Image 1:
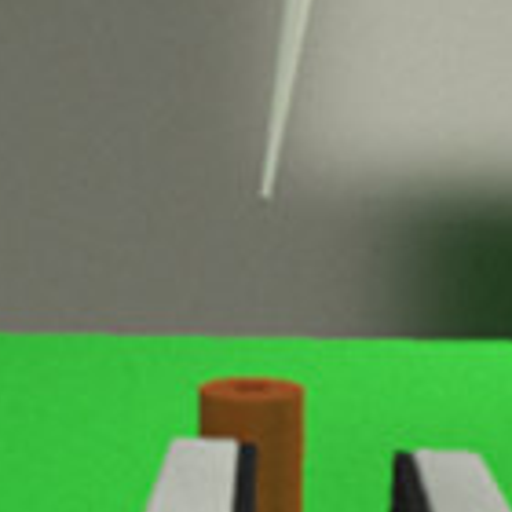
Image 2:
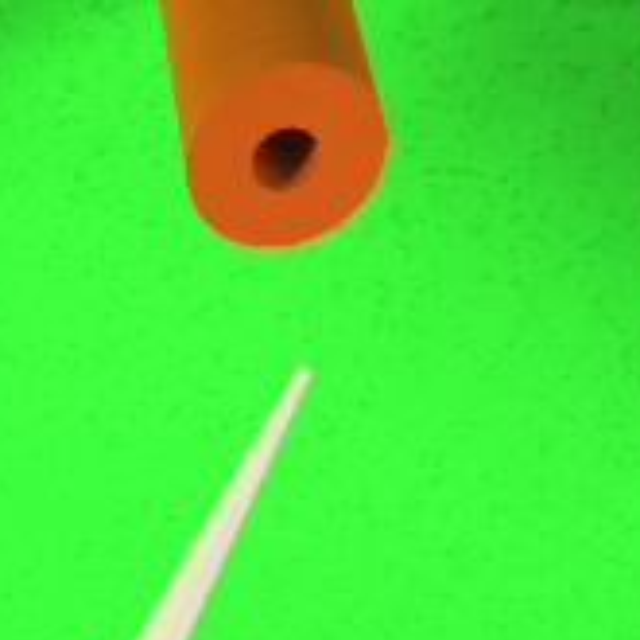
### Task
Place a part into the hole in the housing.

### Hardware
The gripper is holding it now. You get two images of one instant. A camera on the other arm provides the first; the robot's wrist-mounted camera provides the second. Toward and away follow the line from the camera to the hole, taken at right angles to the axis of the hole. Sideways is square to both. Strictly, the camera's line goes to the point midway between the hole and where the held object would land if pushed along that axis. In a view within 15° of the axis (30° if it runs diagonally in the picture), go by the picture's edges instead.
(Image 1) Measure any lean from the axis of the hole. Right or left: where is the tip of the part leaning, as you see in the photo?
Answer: left
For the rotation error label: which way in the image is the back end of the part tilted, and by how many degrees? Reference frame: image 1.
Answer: Right, 8°
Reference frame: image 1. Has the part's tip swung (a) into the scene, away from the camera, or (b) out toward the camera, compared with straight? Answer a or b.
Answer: b
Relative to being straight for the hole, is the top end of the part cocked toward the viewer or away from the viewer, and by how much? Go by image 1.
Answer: Away from the viewer, 33°
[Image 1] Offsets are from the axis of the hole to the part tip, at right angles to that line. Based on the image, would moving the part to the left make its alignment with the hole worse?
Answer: No
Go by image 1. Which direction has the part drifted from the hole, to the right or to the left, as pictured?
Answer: It has drifted to the right.
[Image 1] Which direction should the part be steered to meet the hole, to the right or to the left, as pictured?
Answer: It should be steered to the left.
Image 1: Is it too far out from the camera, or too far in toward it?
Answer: Too far out from the camera, 1.4 mm.
